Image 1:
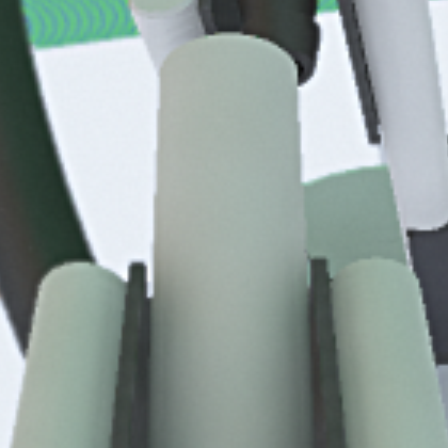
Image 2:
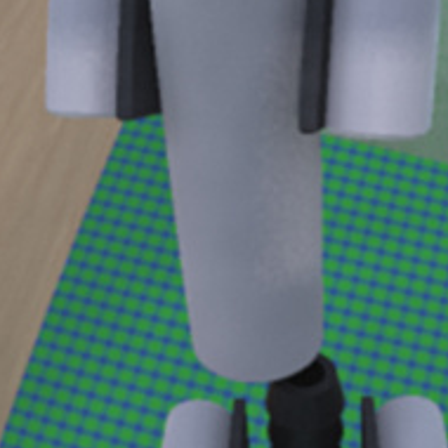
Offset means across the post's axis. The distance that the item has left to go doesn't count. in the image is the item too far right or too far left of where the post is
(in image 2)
too far left
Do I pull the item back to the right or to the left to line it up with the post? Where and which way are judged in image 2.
right
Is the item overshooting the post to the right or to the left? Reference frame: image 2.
left
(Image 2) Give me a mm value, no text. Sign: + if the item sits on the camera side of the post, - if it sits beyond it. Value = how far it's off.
-4
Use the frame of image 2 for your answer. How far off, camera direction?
4 mm too far from the camera.
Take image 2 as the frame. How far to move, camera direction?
4 mm toward the camera.
